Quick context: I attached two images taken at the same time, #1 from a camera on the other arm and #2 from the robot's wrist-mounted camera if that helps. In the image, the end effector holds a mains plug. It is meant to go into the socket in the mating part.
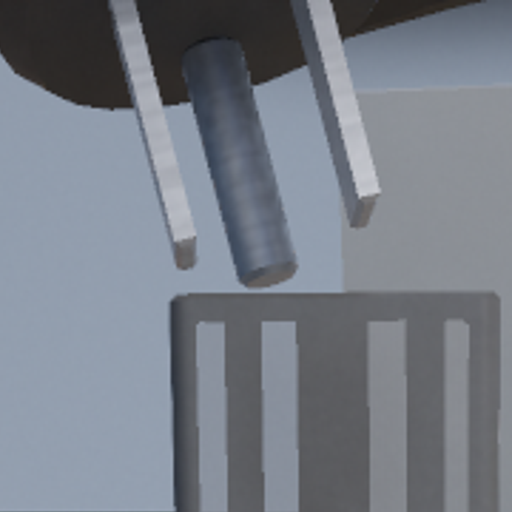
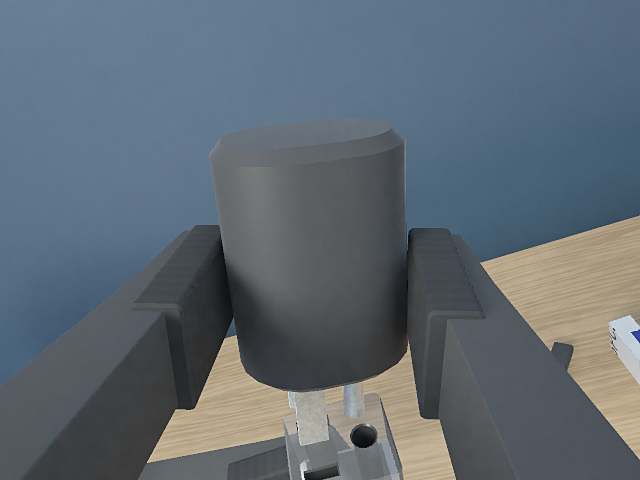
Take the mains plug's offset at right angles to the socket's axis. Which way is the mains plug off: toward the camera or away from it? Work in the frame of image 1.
Toward the camera, 0.7 mm.
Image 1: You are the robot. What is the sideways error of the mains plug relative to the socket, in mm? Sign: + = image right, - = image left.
-4.3 mm
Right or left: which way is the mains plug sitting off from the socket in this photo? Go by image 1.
left
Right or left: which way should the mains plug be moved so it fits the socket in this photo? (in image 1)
right
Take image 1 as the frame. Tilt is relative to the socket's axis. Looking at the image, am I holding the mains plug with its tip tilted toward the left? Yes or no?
No
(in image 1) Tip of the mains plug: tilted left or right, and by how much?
Right by 14°
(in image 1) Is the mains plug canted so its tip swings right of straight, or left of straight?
Right
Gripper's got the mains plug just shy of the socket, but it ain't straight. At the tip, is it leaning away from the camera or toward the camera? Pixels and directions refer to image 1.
Toward
